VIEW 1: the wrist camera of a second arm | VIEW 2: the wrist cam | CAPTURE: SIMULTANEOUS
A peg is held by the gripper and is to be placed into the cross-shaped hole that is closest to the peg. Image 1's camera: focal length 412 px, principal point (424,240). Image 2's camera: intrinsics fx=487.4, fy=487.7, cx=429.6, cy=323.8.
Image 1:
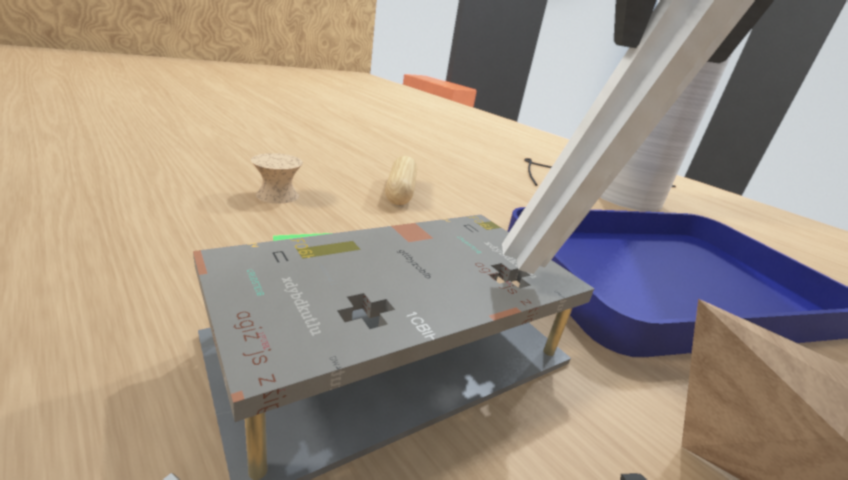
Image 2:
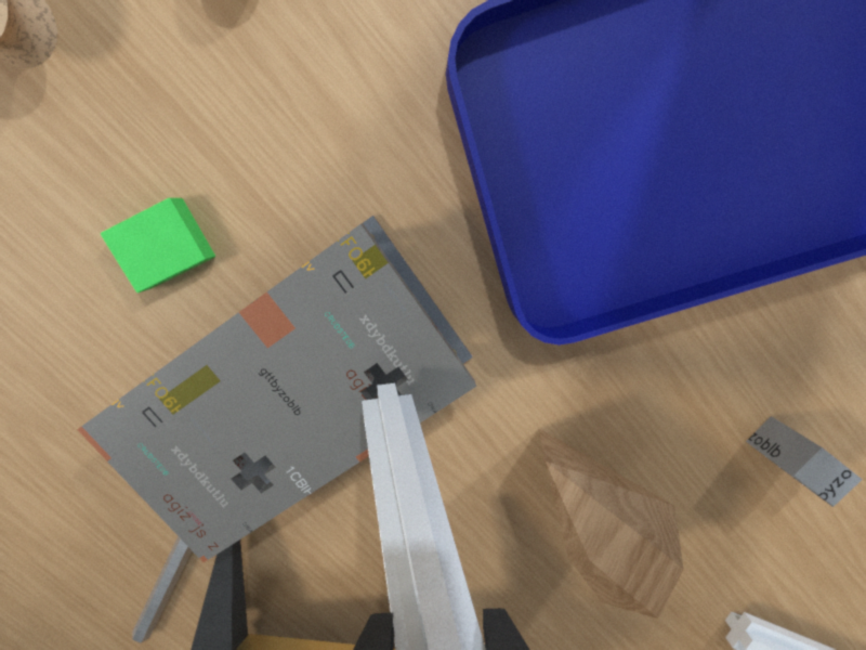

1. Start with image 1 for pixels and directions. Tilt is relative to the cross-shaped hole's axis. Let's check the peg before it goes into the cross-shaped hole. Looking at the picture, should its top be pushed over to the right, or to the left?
Left
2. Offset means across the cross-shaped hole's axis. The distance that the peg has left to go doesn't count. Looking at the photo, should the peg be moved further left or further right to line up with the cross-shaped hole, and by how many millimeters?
Further left, 2.6 mm
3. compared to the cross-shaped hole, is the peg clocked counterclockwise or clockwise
clockwise
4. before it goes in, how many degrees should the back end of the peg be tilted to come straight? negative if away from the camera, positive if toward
-10°
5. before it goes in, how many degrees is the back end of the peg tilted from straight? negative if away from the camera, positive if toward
+10°
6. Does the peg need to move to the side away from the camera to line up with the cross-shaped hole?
Yes
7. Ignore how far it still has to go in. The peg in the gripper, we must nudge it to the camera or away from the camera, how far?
Away from the camera, 2.1 mm.
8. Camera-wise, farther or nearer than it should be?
Nearer
